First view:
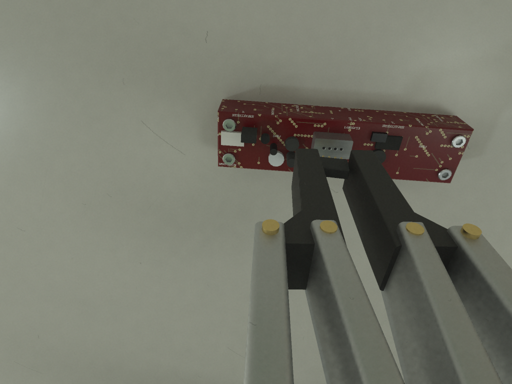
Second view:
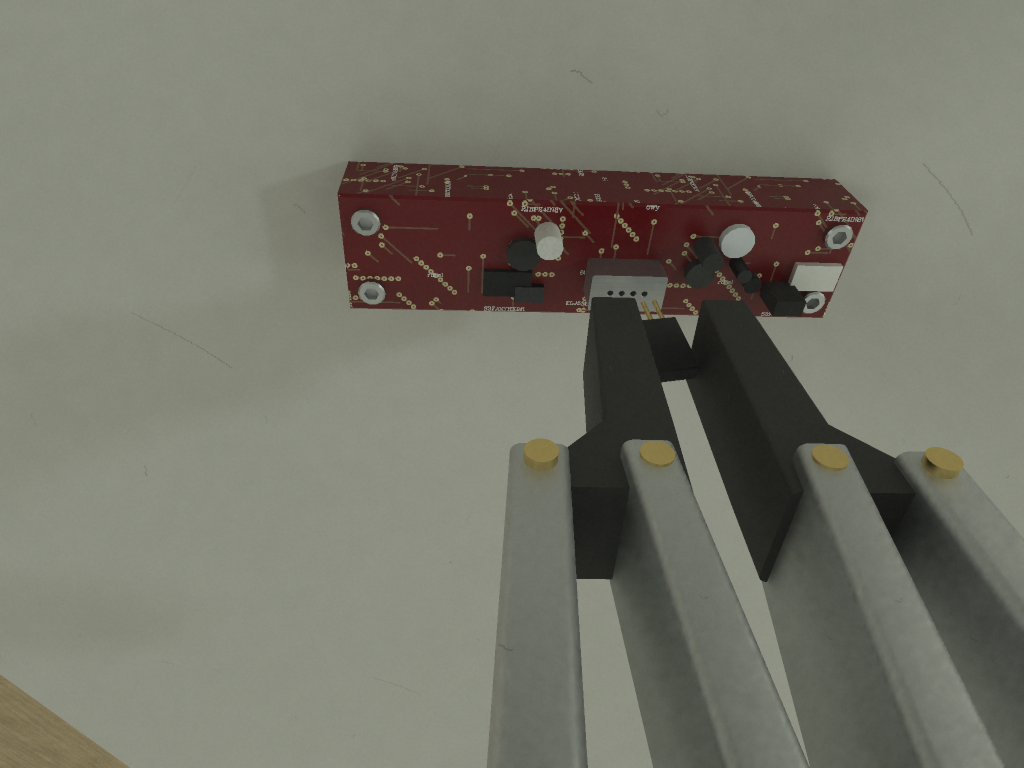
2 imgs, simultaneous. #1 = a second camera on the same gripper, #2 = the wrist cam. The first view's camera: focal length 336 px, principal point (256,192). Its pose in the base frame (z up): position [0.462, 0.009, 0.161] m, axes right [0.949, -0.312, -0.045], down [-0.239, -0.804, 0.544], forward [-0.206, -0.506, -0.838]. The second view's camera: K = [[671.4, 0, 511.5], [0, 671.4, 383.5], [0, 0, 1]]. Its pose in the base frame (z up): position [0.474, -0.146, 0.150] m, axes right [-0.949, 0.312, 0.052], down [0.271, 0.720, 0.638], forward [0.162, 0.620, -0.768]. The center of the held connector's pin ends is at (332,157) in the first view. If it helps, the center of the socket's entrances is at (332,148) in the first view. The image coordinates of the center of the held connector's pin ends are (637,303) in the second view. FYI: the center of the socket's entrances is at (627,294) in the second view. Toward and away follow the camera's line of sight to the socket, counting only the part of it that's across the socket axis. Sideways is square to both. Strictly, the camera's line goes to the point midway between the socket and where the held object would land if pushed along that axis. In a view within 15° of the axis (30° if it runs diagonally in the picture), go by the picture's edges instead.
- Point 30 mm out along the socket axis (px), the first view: (344,184)
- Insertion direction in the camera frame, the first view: [0.04, -0.54, 0.84]
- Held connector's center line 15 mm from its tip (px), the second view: (660,354)
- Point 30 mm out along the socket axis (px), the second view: (657,381)
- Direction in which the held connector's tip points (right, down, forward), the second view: [-0.19, -0.75, 0.63]
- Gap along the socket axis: 6 mm
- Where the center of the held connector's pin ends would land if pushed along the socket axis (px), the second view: (632,289)
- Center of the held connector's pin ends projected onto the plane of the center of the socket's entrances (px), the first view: (330,151)
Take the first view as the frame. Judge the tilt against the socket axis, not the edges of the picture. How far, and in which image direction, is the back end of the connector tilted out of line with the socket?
3.7° to the left
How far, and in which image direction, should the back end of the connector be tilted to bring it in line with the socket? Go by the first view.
3.7° to the right
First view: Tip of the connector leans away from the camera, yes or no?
Yes
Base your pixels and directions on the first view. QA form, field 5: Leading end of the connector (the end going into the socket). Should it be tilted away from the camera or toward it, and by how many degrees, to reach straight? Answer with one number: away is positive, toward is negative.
-12.5°
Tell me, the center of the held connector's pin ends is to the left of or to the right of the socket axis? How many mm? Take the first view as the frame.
1 mm left
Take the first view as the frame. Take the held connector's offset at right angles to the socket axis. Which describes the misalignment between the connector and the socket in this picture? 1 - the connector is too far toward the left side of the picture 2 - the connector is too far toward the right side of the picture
1
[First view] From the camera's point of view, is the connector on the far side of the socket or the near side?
The far side
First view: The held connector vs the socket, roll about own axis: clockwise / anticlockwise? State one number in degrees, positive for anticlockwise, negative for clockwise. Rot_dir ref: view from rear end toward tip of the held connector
1.4
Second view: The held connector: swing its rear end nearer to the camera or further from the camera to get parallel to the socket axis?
Nearer
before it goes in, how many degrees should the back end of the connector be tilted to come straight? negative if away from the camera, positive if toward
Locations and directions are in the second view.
+12.4°
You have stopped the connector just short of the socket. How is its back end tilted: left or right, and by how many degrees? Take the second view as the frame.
Right, 3.7°
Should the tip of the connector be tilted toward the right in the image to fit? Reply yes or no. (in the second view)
yes
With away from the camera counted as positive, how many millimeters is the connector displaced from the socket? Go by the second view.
-1 mm
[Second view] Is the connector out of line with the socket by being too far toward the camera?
Yes
